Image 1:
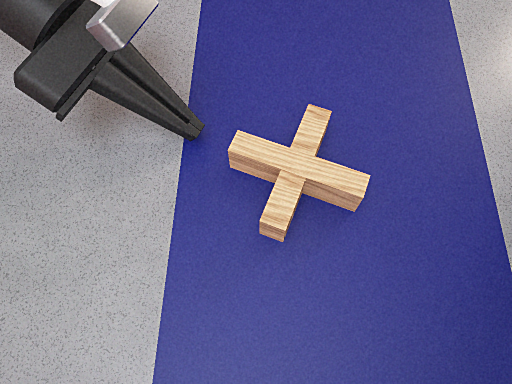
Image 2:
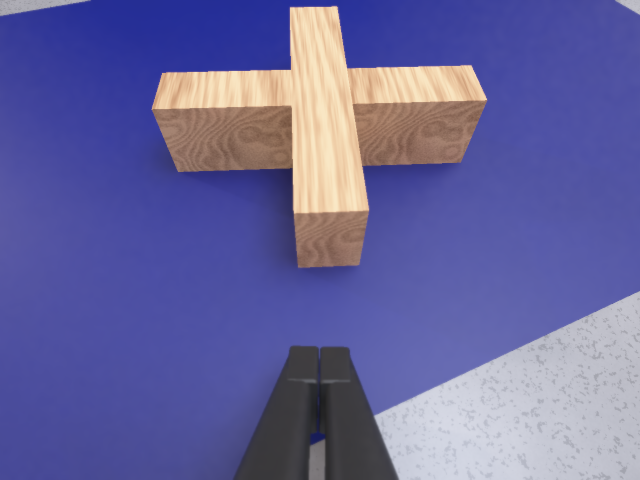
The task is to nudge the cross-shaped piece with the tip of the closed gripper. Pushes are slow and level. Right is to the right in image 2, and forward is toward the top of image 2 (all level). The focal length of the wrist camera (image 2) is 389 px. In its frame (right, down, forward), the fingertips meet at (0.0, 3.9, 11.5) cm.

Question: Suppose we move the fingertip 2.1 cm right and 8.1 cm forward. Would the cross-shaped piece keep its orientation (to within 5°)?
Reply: No
